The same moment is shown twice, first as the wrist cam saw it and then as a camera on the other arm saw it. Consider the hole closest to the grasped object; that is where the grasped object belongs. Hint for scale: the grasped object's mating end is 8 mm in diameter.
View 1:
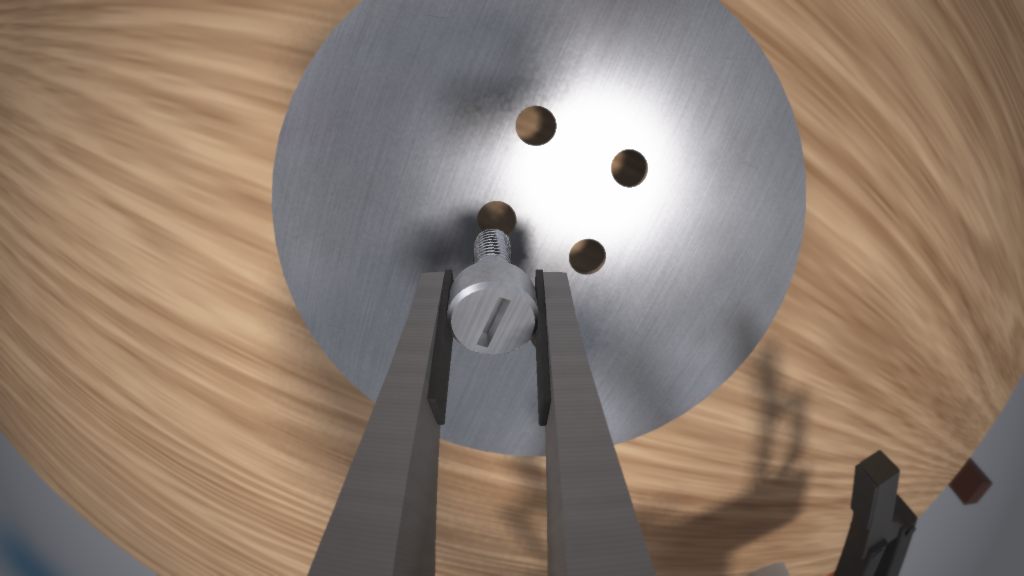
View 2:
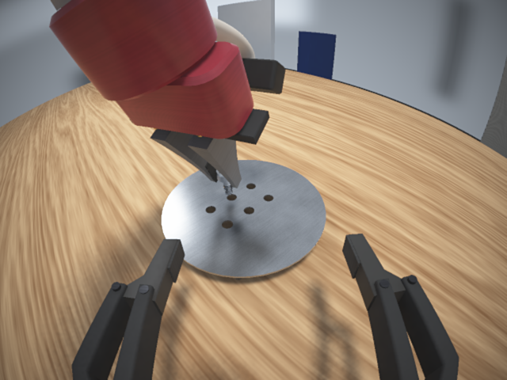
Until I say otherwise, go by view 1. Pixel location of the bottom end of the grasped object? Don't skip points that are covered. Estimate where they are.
(492, 244)
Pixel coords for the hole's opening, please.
(496, 220)
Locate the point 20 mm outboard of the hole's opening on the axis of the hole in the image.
(492, 244)
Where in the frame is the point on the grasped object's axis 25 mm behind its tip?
(492, 311)
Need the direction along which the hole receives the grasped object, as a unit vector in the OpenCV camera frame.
[0.00, -0.39, 0.92]
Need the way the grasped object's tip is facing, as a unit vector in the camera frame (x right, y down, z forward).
[-0.05, -0.55, 0.84]
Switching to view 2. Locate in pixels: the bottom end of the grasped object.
(228, 191)
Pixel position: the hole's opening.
(231, 197)
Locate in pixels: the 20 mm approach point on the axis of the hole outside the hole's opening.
(230, 180)
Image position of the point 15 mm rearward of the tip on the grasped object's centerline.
(226, 180)
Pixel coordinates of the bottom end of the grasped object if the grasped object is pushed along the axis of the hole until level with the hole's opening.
(229, 199)
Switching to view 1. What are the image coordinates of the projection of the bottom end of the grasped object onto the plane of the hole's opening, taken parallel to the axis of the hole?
(494, 233)
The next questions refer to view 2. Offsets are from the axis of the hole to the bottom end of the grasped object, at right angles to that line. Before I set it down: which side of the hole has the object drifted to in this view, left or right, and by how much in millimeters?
Left, 2.4 millimeters
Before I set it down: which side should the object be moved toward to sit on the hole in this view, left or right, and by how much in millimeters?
Right, 2.4 millimeters
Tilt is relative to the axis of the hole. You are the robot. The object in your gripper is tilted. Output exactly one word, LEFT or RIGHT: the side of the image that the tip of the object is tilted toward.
RIGHT
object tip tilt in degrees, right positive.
3
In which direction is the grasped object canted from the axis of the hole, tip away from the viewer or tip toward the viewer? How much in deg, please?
Away, 10 degrees
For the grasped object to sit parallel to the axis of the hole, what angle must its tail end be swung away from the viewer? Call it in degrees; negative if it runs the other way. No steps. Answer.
+10
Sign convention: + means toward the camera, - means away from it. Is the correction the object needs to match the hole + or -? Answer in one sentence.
The correction is -.
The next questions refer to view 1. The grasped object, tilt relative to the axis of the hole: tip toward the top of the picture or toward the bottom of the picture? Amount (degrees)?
Up, 10 degrees
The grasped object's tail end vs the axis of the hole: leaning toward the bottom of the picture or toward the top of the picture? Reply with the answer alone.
Down
